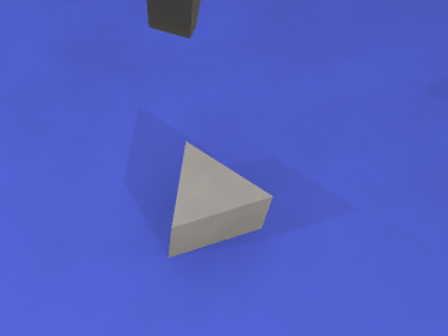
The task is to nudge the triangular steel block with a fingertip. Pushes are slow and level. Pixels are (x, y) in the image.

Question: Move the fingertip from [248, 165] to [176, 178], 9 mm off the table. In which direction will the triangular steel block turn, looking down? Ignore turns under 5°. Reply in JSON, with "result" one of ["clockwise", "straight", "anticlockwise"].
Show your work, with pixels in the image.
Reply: In the image, it goes mostly left.
The center of mass is at [206, 204]. Projected to the push's height, it's at [205, 209].
The push's line passes above the center of mass.
Pushing left, above the center of mass, turns it counterclockwise.
Answer: {"result": "anticlockwise"}
